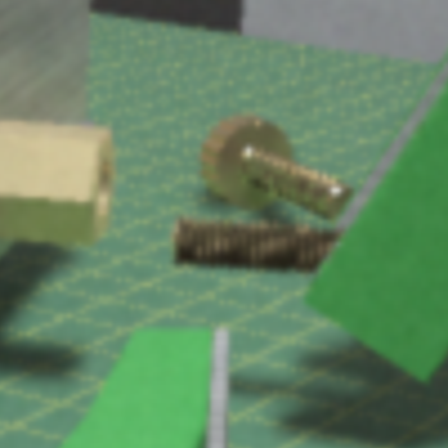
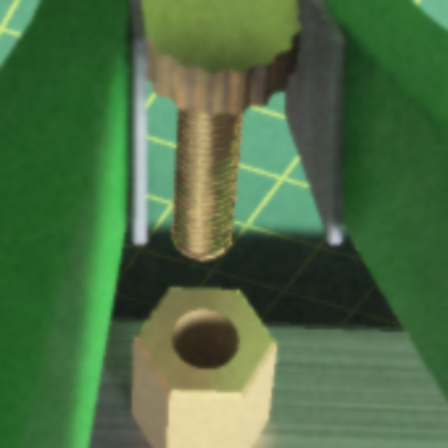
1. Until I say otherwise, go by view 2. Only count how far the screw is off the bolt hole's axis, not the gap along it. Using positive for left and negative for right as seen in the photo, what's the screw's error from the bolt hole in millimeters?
+1.0 mm
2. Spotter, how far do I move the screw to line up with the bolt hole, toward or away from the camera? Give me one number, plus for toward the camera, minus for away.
+5.7 mm
